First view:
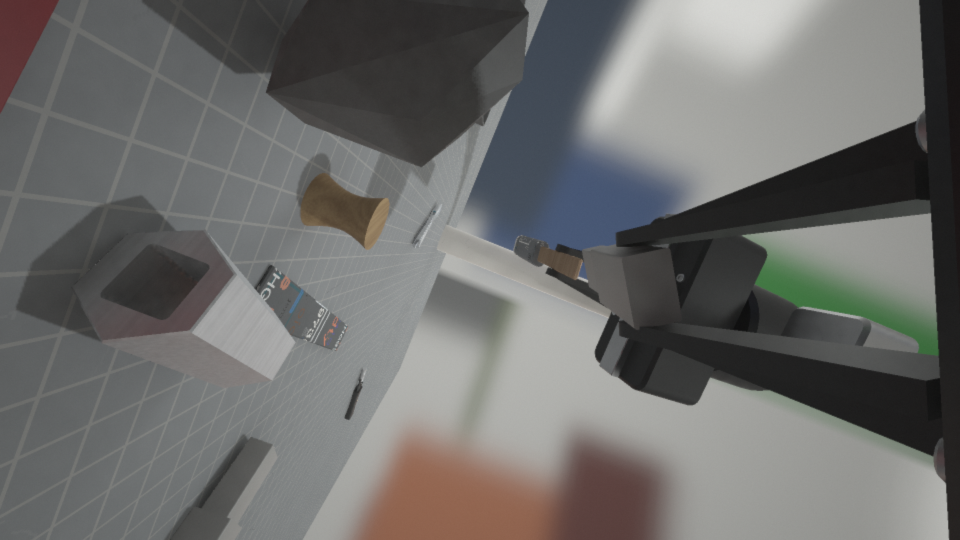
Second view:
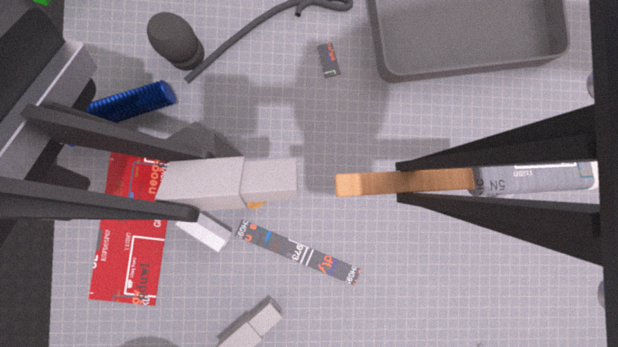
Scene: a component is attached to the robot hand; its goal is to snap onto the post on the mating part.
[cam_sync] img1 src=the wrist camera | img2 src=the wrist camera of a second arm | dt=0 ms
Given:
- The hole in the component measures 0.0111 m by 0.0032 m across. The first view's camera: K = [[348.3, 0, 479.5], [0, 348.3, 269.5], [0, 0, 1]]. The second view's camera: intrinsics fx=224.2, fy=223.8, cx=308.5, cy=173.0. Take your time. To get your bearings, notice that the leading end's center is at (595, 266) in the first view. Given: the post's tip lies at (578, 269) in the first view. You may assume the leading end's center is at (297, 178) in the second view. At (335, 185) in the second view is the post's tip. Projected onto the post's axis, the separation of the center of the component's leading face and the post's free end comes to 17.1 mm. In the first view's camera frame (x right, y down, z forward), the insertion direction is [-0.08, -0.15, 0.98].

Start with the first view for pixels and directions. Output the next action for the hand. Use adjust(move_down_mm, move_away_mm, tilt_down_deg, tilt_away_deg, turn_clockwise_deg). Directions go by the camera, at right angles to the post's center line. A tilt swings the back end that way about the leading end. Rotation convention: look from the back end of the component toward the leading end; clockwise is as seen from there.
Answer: adjust(4.1, 0.2, -1, 9, 28)

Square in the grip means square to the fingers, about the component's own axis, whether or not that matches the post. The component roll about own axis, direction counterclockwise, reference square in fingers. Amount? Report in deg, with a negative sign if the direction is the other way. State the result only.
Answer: 11

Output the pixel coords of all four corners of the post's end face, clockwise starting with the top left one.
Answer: (579, 259), (582, 260), (576, 278), (574, 278)

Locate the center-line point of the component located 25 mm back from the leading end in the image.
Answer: (614, 274)

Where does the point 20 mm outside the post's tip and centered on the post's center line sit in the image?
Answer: (595, 276)

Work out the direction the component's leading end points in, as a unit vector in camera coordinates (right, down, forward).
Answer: [0.07, -0.12, 0.99]

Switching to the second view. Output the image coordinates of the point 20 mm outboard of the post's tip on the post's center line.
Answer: (291, 187)

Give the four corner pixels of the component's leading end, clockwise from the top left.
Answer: (295, 157), (297, 169), (298, 199), (296, 189)

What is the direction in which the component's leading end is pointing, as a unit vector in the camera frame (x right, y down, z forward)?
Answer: [1.00, -0.07, -0.01]

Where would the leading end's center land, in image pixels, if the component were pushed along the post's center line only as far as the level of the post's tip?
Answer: (334, 176)

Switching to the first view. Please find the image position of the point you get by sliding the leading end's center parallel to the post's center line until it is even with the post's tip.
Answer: (580, 261)

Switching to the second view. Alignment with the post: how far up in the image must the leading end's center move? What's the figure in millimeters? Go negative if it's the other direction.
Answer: -4.1

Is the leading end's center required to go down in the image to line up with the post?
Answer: yes
